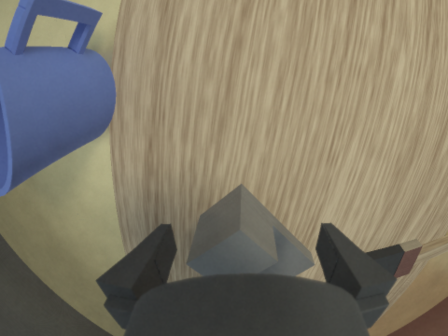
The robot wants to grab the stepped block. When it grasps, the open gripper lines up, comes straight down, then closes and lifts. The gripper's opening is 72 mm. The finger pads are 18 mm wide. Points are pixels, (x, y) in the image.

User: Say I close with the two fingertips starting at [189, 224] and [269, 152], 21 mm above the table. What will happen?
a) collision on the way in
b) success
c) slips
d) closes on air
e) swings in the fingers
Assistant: a
